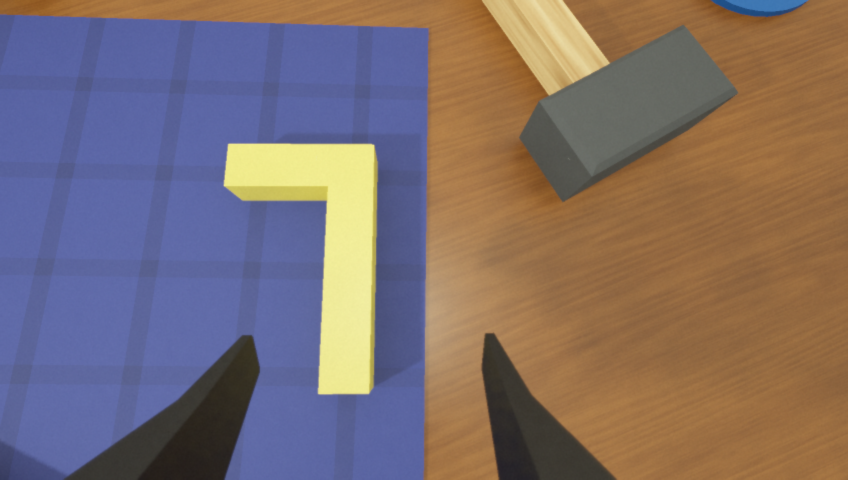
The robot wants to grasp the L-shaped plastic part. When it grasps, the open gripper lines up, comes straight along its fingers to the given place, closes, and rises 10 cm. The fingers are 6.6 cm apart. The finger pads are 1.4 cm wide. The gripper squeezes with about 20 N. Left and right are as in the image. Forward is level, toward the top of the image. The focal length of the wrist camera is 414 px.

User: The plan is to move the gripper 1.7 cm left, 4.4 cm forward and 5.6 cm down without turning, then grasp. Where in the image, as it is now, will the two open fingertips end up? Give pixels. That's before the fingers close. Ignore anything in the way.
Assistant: (272, 244) and (421, 244)

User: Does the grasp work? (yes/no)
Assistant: yes

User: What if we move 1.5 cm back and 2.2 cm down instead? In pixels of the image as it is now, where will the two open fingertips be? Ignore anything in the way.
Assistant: (276, 395) and (473, 393)

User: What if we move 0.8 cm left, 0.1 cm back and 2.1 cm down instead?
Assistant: (253, 352) and (448, 350)

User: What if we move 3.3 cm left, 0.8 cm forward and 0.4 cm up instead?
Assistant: (136, 323) and (370, 321)

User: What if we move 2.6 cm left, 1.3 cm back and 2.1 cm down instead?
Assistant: (198, 388) and (397, 386)
